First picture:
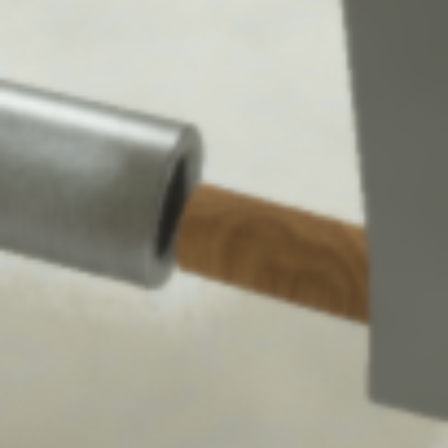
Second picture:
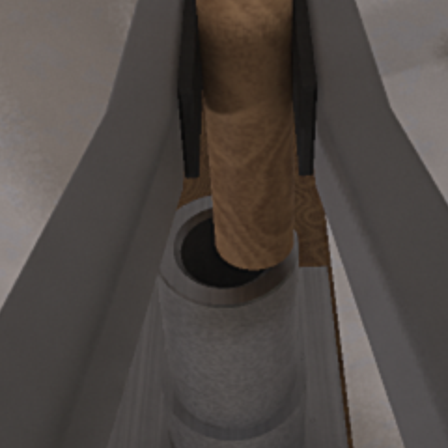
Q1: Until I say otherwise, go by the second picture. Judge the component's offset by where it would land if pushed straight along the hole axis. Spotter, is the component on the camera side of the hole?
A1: Yes
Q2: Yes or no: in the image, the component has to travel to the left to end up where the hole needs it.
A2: Yes
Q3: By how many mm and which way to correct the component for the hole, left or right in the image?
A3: 4.8 mm left
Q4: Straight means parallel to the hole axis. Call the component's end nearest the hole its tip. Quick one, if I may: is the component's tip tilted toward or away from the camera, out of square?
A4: Toward
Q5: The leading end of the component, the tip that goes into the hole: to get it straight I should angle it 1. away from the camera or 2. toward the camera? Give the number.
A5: 1
